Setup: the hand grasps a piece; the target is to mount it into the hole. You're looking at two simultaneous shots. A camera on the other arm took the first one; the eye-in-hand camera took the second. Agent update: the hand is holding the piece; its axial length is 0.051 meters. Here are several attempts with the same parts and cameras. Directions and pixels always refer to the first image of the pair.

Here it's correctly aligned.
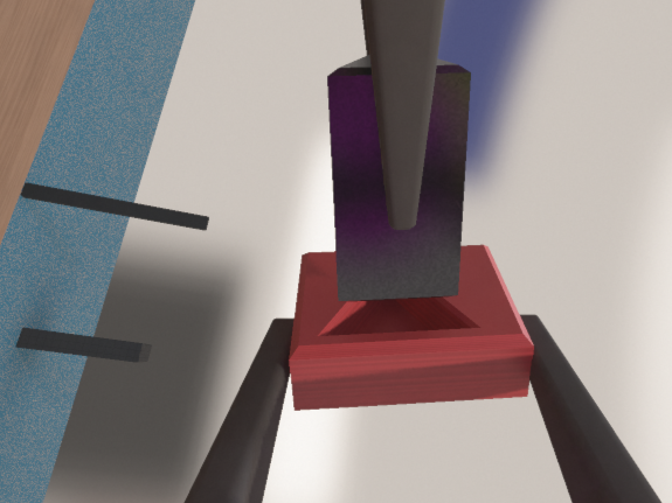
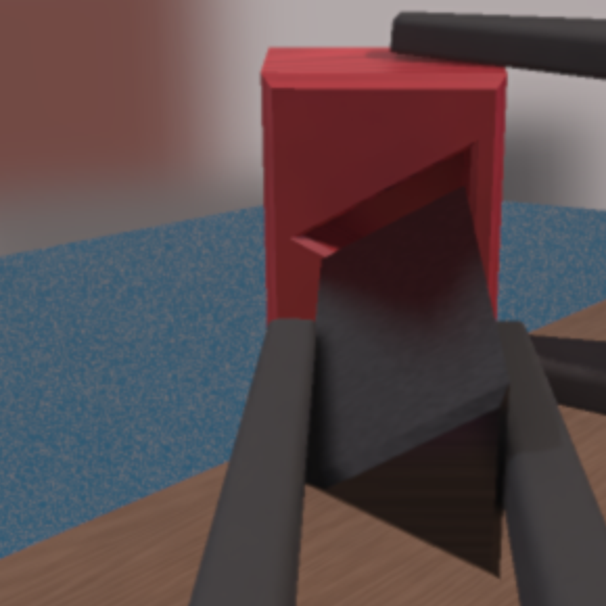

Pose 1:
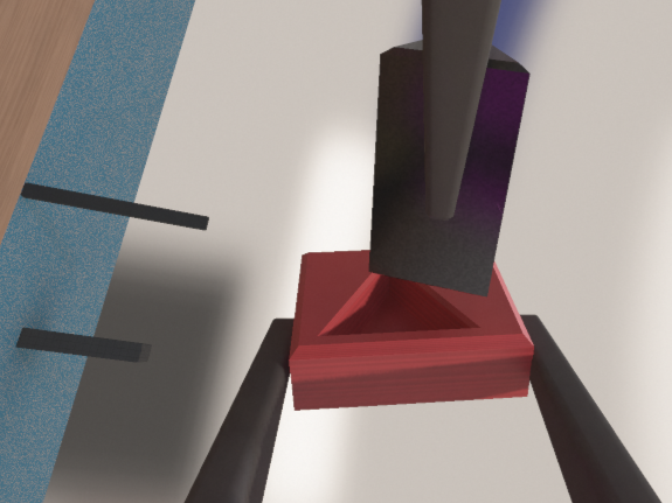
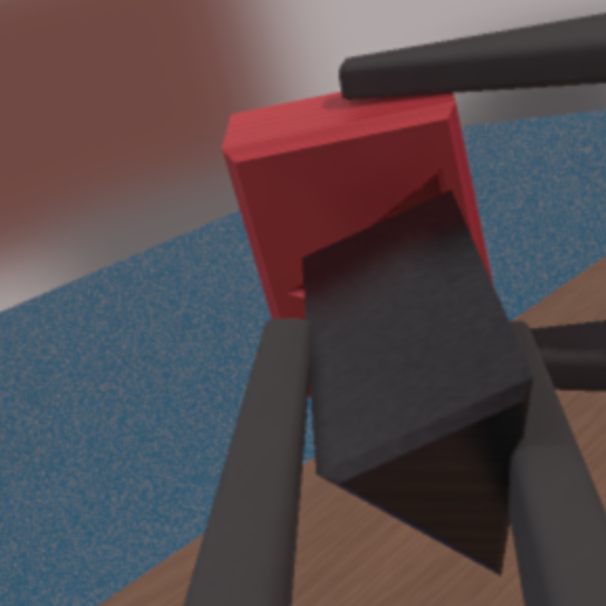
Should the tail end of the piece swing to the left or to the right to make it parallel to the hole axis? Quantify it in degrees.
4° left
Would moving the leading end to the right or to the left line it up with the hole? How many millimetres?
8.2 mm left
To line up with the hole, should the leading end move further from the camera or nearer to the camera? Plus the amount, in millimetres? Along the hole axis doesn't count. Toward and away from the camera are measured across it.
1.3 mm nearer
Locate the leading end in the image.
[432, 267]
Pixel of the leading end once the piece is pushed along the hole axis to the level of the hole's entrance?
[431, 299]

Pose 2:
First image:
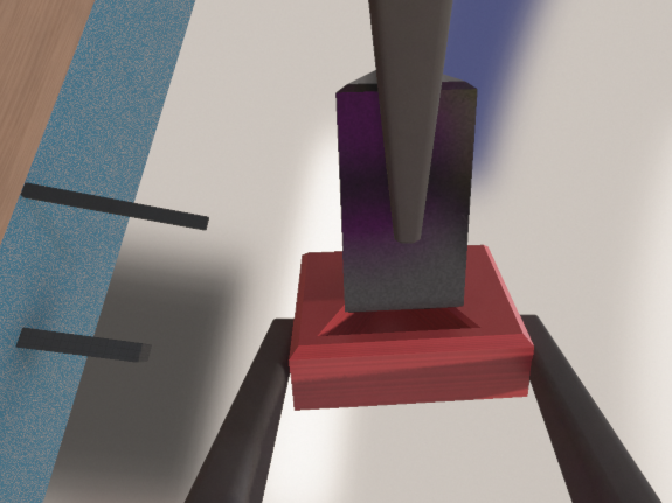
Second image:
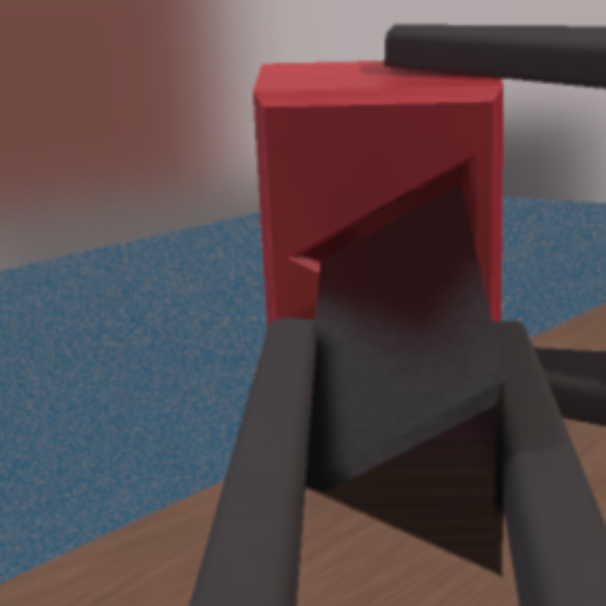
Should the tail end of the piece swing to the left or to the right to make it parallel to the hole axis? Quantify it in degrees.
0°
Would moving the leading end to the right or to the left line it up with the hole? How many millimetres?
1.3 mm left
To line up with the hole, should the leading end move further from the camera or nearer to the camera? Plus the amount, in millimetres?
0.2 mm nearer
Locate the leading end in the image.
[401, 292]
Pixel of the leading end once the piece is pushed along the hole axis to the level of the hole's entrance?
[401, 301]

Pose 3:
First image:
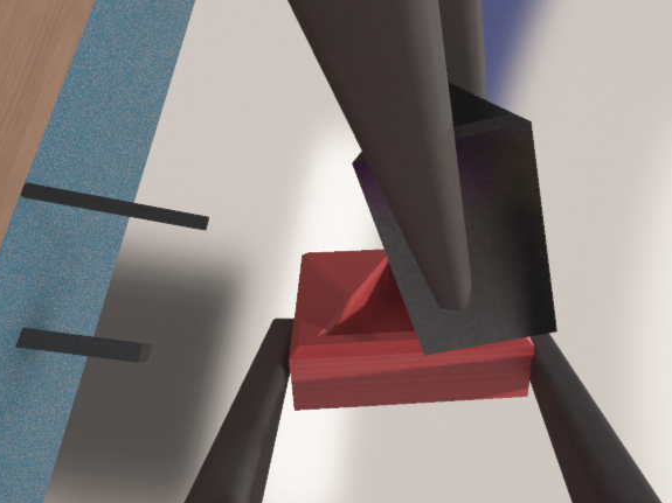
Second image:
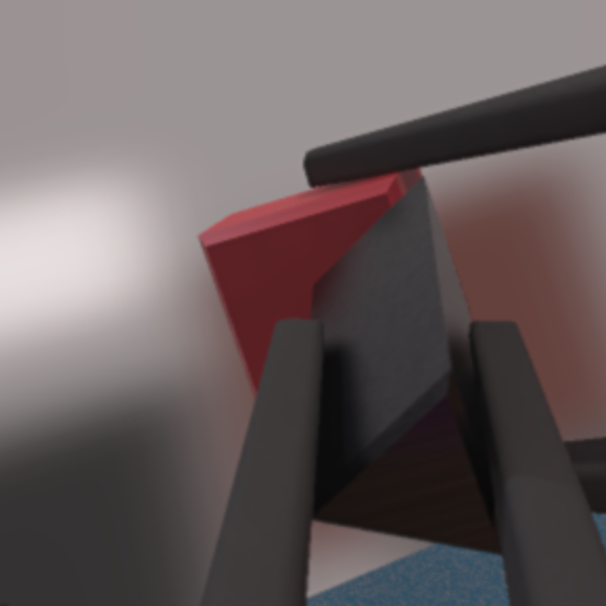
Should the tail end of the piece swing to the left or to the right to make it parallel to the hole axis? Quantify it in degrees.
13° right
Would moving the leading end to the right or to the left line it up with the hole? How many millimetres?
19.1 mm left
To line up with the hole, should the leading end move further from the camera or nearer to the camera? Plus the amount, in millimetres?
10.7 mm further
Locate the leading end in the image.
[484, 316]
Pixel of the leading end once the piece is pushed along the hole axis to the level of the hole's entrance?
[481, 340]

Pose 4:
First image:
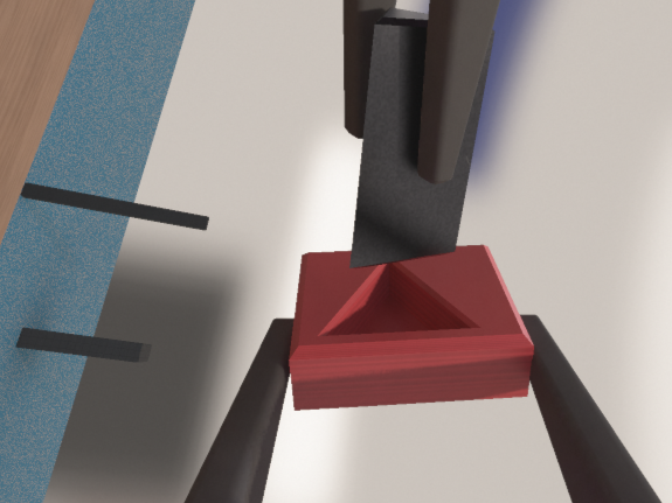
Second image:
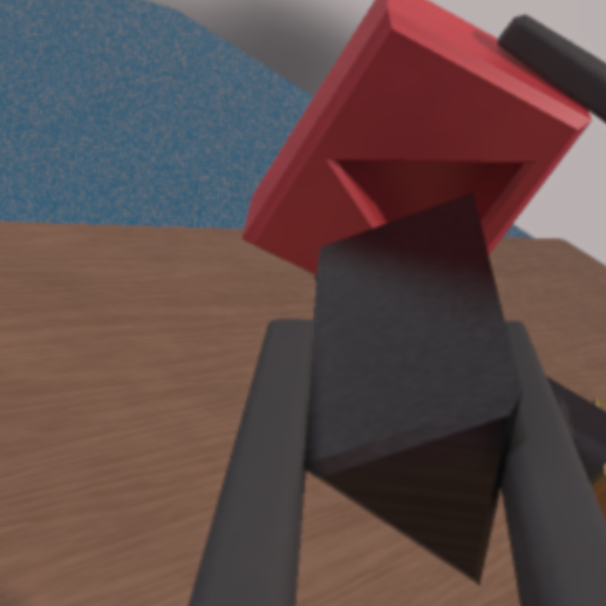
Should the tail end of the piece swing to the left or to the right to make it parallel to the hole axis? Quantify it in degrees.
7° left
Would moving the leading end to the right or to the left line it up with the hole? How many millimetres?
1.5 mm right
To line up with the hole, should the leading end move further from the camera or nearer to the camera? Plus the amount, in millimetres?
2.7 mm nearer
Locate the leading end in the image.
[388, 247]
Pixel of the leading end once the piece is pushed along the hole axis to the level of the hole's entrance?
[389, 294]

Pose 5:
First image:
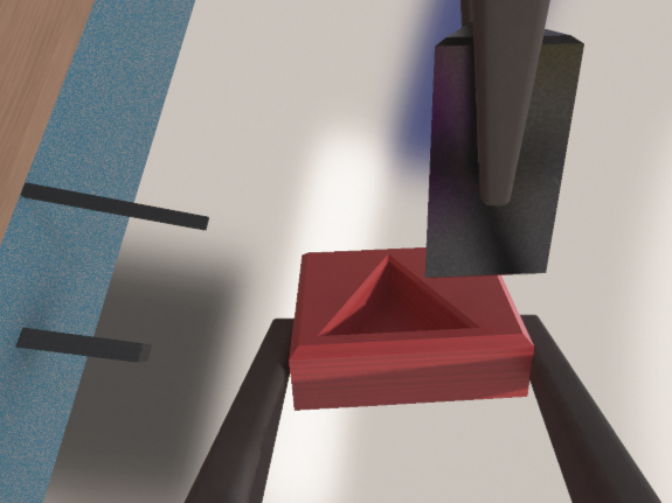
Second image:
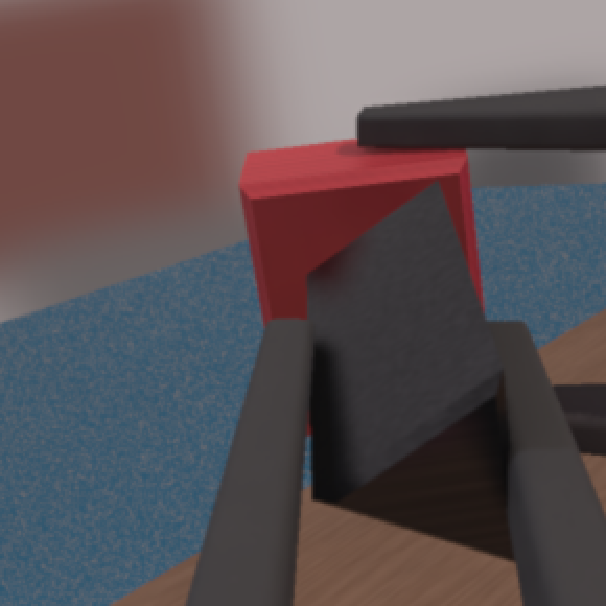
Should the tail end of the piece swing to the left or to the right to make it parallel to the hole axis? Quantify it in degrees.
1° left
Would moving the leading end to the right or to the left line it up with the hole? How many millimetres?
18.1 mm left
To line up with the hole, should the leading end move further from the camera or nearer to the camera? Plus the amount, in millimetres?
2.3 mm nearer
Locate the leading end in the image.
[477, 258]
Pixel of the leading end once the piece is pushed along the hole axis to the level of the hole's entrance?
[474, 300]
